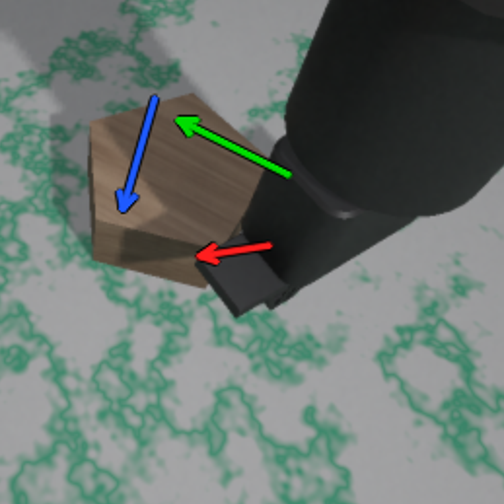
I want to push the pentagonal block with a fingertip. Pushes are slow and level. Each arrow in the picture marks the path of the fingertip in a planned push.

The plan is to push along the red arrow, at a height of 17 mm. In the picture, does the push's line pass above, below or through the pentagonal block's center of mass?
Below it

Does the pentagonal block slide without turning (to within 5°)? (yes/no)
no
